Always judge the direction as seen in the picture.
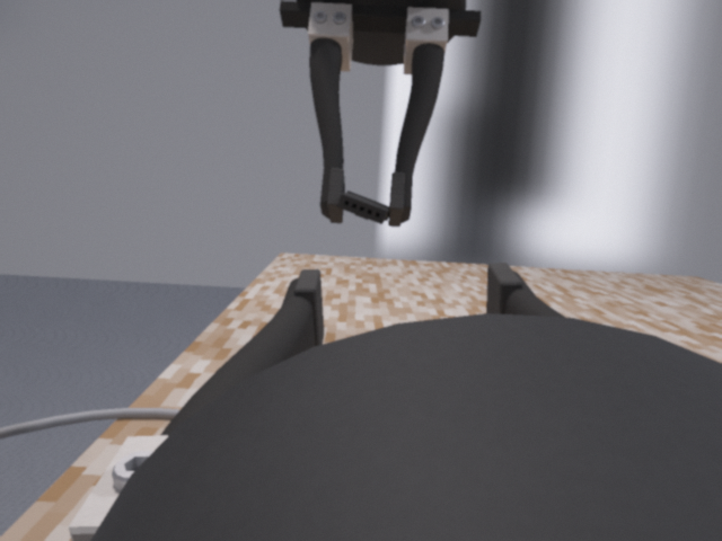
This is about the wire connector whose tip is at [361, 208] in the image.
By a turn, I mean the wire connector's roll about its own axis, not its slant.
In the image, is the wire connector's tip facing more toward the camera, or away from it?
Toward
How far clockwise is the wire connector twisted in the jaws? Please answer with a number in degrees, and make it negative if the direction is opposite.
17
